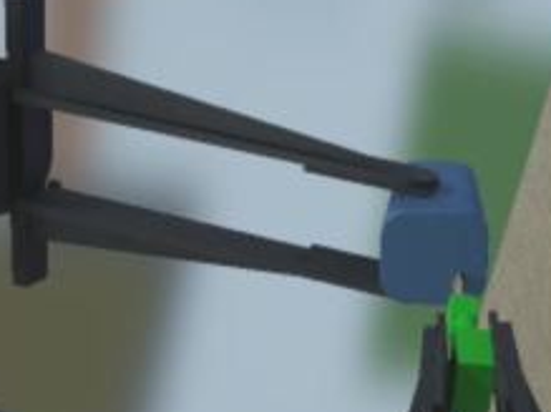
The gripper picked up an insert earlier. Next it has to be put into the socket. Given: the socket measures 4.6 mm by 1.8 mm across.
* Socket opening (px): x=460, y=282
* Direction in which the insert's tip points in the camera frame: [0.00, -0.33, 0.94]
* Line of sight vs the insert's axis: 23.9 degrees
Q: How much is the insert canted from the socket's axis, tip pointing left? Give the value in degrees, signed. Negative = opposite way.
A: 1.7
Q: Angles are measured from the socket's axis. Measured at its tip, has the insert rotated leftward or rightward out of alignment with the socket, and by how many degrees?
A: Leftward, 1.7°
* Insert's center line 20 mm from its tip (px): x=462, y=317
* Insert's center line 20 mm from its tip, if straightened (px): x=459, y=313
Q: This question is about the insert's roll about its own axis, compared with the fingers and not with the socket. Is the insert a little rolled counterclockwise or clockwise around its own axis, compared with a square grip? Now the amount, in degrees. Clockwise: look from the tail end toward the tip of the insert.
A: Hard to tell from this view: somewhere between 31.0 degrees clockwise and 8.0 degrees counterclockwise. I'd look again from closer, or from another side.
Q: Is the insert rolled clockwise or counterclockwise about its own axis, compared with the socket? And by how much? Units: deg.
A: Can't tell exactly from this view: somewhere between 34.0 degrees clockwise and 5.0 degrees counterclockwise. A closer look or another angle would help.
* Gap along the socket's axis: 0 mm
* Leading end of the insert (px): x=457, y=280
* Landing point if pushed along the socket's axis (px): x=457, y=280
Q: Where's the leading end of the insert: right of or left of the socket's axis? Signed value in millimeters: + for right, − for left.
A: -1
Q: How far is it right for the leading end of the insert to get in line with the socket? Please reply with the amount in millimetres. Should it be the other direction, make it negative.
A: 1
